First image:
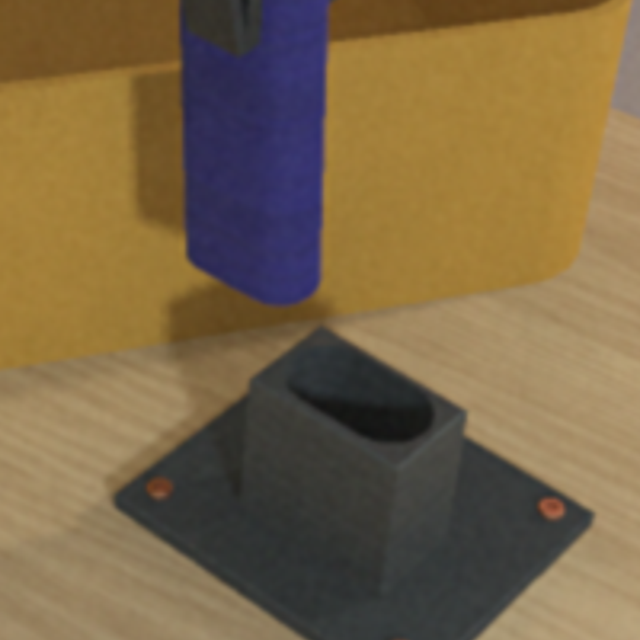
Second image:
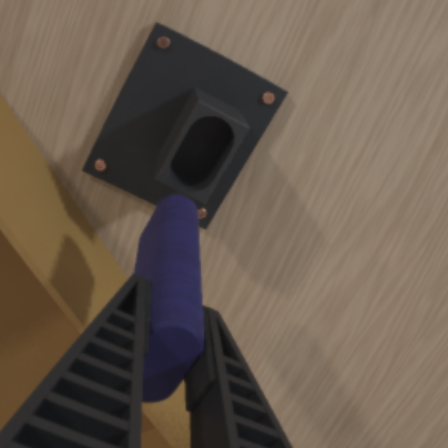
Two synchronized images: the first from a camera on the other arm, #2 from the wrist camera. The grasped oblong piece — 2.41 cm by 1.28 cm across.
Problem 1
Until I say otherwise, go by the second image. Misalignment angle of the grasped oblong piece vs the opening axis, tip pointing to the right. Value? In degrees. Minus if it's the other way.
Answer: 1
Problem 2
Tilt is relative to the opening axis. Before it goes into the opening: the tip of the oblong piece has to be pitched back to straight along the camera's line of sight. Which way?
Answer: Away from the lens
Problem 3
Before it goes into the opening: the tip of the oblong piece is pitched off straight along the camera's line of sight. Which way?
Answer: Toward the lens
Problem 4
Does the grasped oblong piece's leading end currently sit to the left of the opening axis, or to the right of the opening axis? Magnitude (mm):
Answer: 11.8 mm left
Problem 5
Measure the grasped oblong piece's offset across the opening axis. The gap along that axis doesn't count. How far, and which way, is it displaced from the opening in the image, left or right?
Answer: 11.8 mm left
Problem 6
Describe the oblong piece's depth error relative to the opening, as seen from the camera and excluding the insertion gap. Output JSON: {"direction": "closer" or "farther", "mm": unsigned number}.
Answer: {"direction": "farther", "mm": 19.4}
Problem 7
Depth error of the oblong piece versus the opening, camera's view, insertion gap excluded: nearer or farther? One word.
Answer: farther
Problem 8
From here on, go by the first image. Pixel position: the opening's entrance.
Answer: [358, 393]
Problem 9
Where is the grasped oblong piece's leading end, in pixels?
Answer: [252, 269]
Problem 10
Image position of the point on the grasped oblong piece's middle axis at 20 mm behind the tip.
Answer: [252, 165]
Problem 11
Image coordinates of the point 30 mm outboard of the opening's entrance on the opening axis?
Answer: [376, 242]
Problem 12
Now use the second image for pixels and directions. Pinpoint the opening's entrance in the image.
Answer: [201, 154]
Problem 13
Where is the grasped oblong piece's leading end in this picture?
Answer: [168, 227]
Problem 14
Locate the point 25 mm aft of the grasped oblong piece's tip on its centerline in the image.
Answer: [165, 268]
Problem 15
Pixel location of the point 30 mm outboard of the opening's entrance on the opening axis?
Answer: [207, 183]
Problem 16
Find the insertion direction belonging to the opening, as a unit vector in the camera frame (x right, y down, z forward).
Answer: [0.01, -0.51, 0.86]
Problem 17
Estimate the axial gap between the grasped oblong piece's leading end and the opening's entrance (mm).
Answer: 11.9
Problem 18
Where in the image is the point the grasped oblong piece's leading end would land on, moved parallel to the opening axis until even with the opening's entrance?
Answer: [168, 213]
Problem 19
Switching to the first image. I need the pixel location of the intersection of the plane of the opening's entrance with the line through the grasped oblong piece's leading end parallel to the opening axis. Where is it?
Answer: [248, 326]
